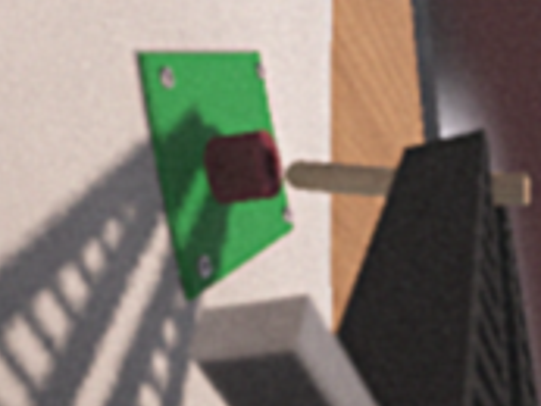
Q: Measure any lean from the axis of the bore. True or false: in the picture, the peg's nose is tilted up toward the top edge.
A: True
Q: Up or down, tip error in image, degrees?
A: Up 13°
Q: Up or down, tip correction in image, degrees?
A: Down 13°
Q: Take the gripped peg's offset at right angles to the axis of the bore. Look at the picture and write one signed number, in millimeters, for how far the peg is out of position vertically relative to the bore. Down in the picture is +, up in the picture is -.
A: +3 mm
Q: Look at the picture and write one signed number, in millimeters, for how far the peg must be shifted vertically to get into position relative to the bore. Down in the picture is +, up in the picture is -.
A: -3 mm
